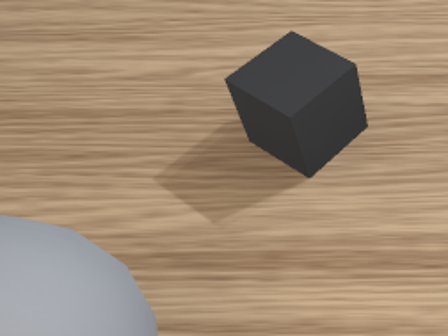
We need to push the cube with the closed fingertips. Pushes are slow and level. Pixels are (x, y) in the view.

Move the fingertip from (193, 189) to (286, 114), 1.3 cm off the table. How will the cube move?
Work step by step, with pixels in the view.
In the view, it goes mostly right.
The center of mass is at (300, 104).
The push's line passes through the center of mass.
Pushing right, through the center of mass, slides it with almost no turn.
Answer: It slides along with almost no turn.
